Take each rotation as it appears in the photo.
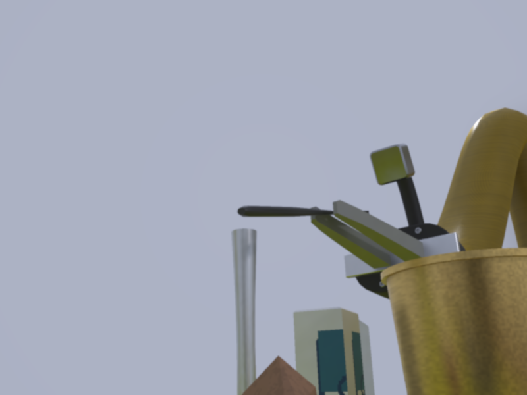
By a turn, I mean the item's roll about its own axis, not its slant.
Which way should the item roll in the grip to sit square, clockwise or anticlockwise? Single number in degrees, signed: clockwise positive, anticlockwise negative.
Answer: -10
